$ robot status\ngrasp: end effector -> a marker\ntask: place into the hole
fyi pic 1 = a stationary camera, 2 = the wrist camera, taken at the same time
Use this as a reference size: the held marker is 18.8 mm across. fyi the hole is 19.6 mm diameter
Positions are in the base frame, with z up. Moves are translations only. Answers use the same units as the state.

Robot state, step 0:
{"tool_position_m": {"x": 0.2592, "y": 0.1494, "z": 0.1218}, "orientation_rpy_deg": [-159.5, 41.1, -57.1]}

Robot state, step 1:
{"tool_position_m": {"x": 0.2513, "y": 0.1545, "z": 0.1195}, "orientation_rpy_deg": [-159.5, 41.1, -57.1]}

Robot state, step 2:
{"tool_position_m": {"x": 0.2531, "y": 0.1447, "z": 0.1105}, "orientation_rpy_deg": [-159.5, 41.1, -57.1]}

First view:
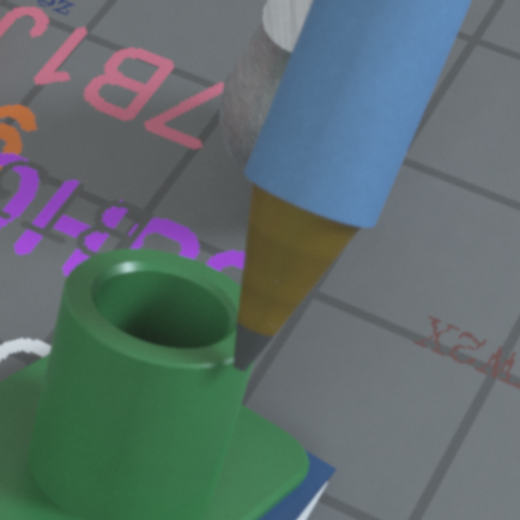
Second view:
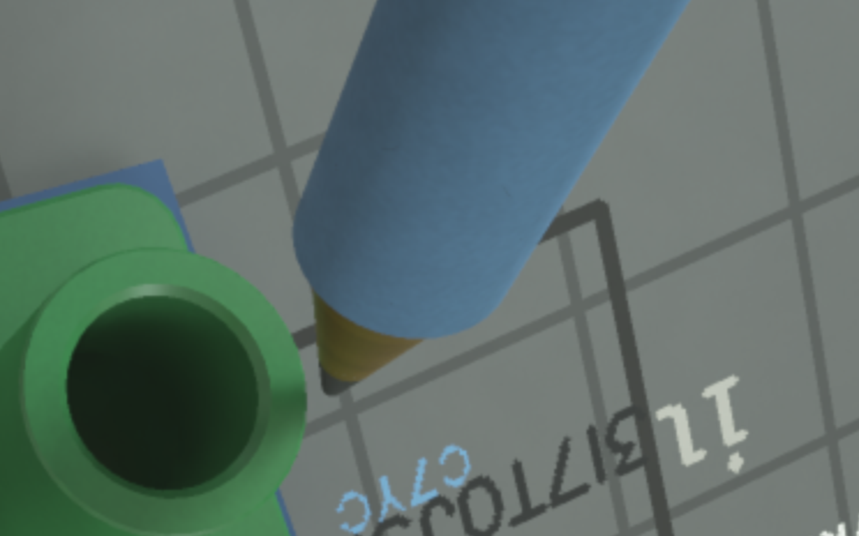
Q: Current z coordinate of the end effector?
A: 0.1105 m
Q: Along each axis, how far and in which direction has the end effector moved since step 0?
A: {"x": -0.0061, "y": -0.0047, "z": -0.0113}
